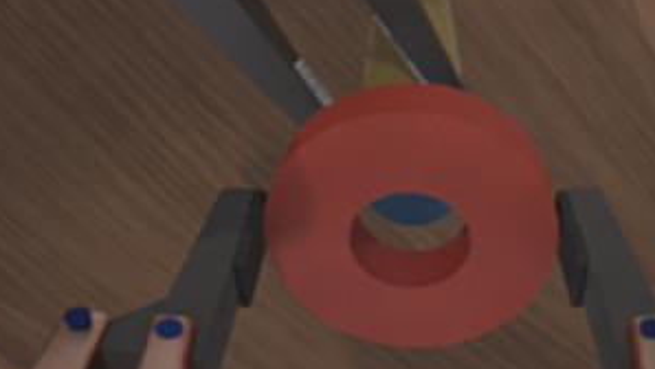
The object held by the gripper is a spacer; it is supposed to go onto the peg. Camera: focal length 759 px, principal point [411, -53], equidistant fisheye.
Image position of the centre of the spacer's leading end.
[413, 206]

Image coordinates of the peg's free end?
[413, 187]

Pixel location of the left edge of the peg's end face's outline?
[363, 186]

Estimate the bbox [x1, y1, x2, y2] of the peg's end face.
[364, 144, 462, 226]

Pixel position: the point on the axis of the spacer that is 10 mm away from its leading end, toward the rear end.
[410, 233]

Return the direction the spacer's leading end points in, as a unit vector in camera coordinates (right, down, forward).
[0.05, -0.24, 0.97]

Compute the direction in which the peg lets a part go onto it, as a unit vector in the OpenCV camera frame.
[0.00, -0.24, 0.97]

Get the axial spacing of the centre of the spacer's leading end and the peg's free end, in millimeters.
8.6

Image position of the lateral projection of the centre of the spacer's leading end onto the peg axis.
[413, 208]

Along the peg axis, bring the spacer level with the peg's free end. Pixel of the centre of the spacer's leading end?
[412, 184]

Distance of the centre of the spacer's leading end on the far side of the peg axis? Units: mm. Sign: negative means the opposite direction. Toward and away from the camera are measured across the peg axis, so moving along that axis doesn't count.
-0.6

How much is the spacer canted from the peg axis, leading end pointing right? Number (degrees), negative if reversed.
3
